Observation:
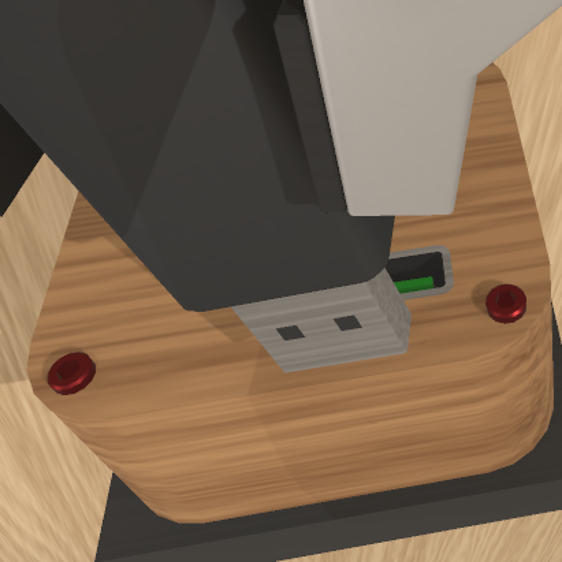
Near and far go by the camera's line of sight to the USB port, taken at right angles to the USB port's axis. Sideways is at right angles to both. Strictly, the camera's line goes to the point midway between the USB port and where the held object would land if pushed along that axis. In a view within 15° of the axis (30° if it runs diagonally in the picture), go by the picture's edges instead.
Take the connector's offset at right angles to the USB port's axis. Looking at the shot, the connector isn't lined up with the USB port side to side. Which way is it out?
Left

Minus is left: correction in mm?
5 mm

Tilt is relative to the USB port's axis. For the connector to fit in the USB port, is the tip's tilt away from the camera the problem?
No

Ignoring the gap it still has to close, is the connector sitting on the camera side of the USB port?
Yes

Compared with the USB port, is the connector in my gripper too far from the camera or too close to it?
It's too close to the camera.

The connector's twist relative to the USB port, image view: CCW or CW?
CW

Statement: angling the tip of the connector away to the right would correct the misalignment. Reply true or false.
false

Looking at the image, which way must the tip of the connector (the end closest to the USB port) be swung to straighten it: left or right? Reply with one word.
left
